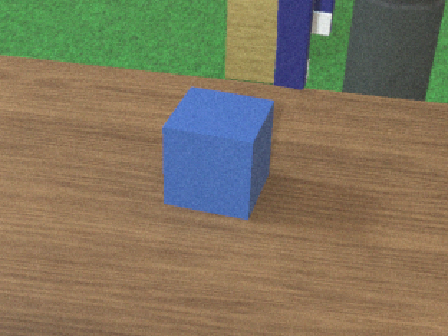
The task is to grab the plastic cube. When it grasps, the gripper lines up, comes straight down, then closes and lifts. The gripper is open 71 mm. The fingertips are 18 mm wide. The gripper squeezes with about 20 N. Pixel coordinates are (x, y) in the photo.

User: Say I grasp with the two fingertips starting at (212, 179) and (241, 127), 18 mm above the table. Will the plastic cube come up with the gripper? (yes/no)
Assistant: no
